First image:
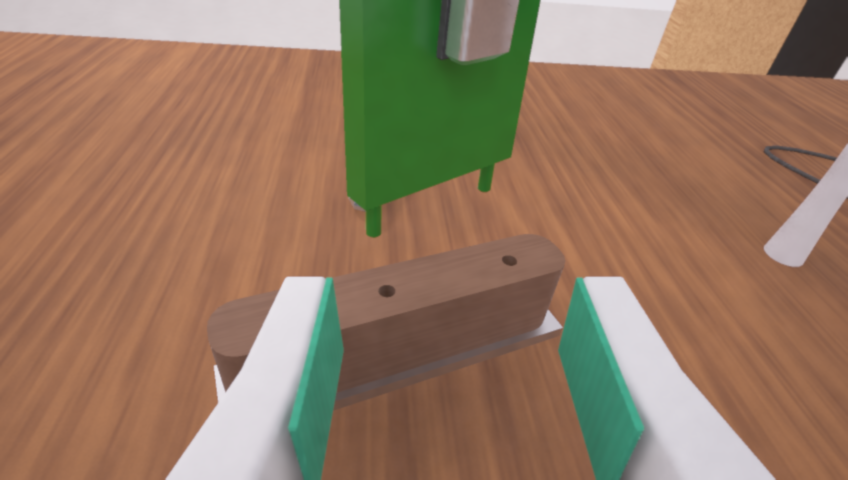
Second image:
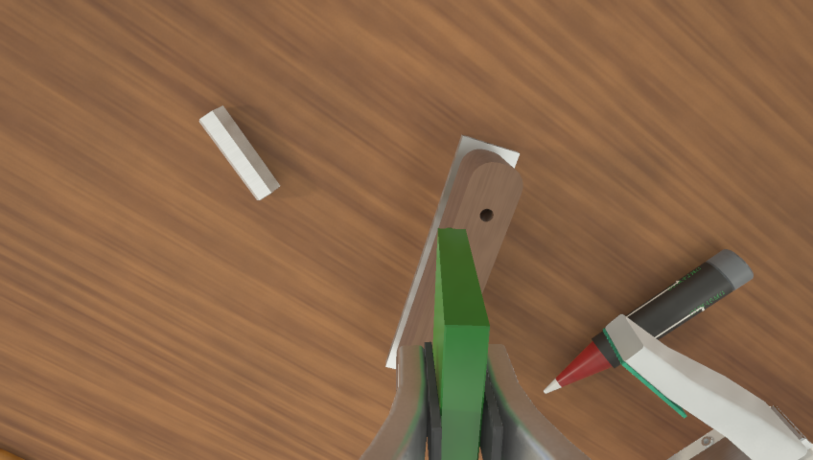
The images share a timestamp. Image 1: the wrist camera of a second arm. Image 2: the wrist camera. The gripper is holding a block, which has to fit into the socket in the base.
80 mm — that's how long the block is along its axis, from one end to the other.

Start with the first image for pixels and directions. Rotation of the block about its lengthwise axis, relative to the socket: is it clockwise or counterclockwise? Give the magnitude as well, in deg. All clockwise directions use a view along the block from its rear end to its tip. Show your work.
Across its tip, its midline runs from (367, 236) to (488, 188)
Matched to the socket, that would run from (357, 224) to (500, 197)
So it's rolled about 16° counterclockwise
Answer: Counterclockwise, 16°
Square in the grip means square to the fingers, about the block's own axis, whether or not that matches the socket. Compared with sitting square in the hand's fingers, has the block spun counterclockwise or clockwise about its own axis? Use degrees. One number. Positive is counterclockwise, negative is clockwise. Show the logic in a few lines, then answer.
Across its tip, its midline runs from (367, 236) to (488, 188)
Square in the fingers, that would run from (368, 238) to (486, 187)
So it's rolled about 1° clockwise
Answer: -1
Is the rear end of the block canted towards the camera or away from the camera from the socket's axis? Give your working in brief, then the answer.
Tip at (433, 210)
30 mm back along its center line: (440, 124)
If it were straight, that would be at (443, 127)
The difference has a component of 2.2 px away from the camera
At about 1.53 px/mm, that's 2.2 / 1.53 = 1.4 mm
Its rear end leans asin(1.4 / 30) = 3° that way, so its tip points towards the camera
Answer: Away
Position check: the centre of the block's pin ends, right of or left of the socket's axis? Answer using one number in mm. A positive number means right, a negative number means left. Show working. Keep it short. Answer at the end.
Tip at (433, 210), socket at (451, 274)
Gap along the axis ≈ 21.5 mm
Pushed straight in, it lands at (427, 258)
Its miss has a component of 26.0 px left
Scale that way ≈ 2.82 px/mm
Offset = 26.0 / 2.82 = 9.2 mm
Answer: -9.2
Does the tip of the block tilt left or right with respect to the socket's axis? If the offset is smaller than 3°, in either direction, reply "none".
none
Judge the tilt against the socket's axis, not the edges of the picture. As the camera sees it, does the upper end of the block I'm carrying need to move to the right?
Yes
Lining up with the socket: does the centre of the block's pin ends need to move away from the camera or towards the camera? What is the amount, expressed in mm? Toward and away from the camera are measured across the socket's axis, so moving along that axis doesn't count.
Towards, 6.7 mm
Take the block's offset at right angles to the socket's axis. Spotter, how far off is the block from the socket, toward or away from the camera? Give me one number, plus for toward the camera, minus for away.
-6.7 mm
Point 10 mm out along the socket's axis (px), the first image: (455, 253)
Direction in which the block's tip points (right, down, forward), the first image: [-0.06, 0.80, 0.59]
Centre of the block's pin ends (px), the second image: (446, 290)
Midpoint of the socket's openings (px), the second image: (467, 265)
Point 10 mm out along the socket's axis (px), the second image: (471, 275)
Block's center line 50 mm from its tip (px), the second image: (452, 365)
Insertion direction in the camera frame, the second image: [-0.02, -0.34, 0.94]
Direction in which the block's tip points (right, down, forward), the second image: [0.03, -0.33, 0.95]
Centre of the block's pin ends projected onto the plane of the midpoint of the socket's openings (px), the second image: (441, 268)
